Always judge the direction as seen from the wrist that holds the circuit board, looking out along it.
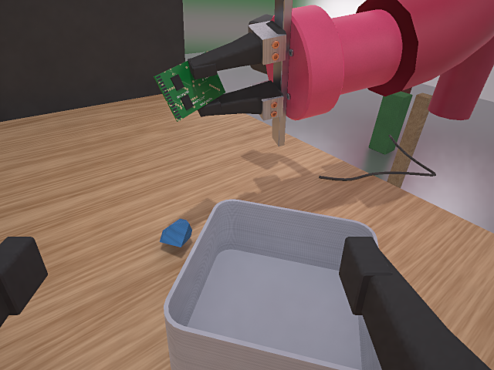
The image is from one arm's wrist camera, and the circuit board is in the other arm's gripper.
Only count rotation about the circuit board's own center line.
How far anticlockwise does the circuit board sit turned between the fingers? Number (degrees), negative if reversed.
-28.5
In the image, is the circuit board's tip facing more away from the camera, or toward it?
toward
